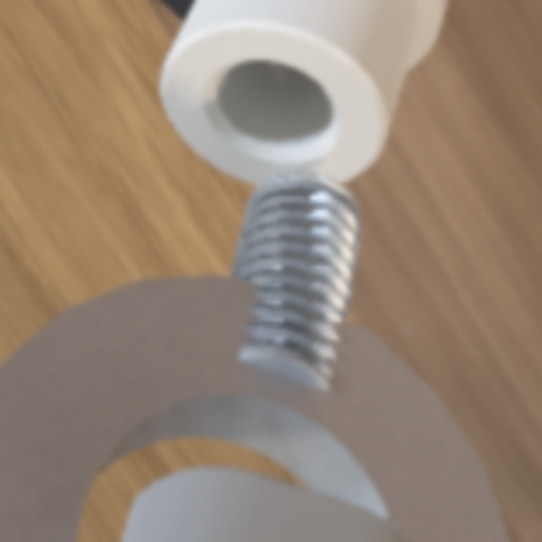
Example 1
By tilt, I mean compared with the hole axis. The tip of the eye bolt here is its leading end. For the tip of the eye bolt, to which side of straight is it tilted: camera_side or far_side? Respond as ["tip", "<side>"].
["tip", "far_side"]

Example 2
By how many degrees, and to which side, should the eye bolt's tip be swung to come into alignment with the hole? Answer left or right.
6 degrees, right

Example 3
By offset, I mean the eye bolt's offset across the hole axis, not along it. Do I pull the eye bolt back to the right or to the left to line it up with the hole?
left

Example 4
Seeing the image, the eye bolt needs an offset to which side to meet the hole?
The left
